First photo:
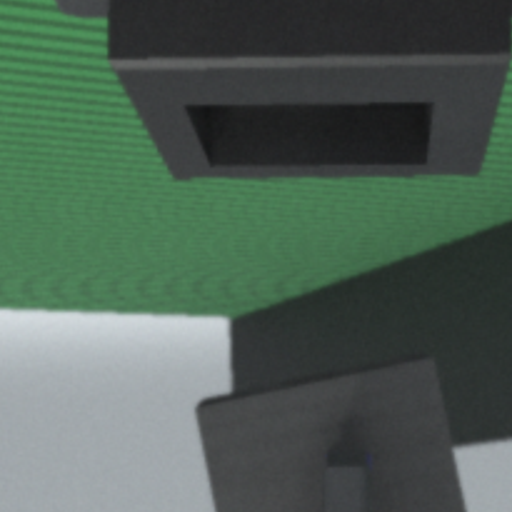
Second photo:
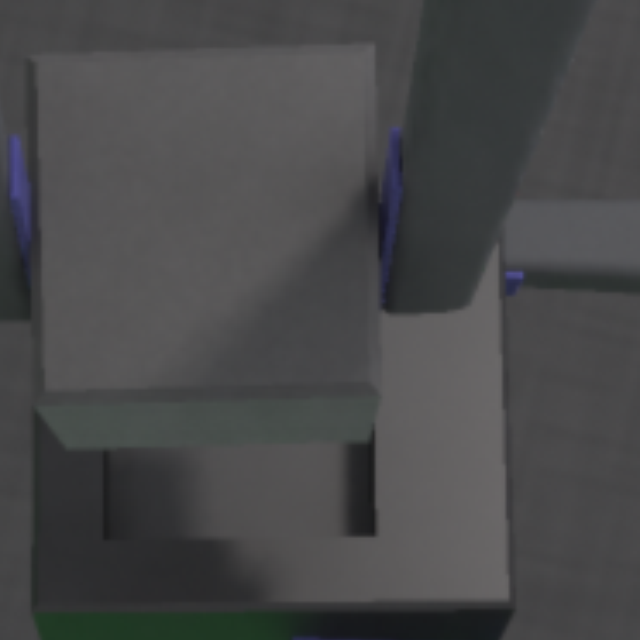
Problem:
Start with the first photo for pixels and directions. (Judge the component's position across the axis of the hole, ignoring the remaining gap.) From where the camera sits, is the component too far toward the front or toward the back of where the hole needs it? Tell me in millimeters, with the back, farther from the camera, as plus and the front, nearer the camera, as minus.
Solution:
+2 mm
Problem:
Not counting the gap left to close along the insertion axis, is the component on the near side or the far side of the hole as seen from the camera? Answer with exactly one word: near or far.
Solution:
far
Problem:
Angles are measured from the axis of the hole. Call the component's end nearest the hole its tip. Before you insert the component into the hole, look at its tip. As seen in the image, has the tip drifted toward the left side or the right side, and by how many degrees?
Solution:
The left side, 12 degrees
